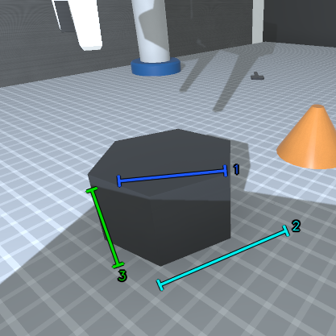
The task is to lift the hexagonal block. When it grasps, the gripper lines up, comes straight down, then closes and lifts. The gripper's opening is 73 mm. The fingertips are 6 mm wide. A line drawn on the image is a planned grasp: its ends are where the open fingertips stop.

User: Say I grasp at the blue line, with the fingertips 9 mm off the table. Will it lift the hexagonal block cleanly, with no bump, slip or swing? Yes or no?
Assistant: No
